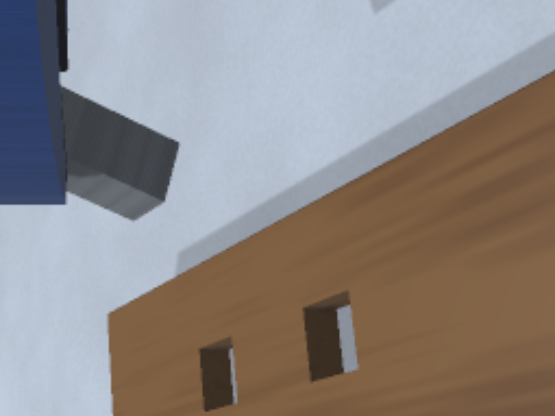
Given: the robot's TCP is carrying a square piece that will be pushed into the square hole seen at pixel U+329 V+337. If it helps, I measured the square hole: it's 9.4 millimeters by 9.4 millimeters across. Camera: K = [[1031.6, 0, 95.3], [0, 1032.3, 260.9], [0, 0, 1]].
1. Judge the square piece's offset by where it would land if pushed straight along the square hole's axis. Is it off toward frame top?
Yes
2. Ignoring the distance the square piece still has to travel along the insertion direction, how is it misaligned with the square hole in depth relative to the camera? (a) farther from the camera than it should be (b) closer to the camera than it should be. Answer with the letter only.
a
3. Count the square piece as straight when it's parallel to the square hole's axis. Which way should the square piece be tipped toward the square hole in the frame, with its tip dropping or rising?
rising
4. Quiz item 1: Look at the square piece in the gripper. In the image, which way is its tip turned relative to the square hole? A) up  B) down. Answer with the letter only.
B
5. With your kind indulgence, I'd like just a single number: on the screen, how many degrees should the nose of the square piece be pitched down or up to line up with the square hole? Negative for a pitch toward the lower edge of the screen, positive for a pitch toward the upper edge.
+18.3°
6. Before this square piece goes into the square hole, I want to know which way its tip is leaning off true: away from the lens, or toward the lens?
Toward the lens
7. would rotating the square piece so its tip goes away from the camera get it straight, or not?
yes
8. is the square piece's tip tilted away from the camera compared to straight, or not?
no
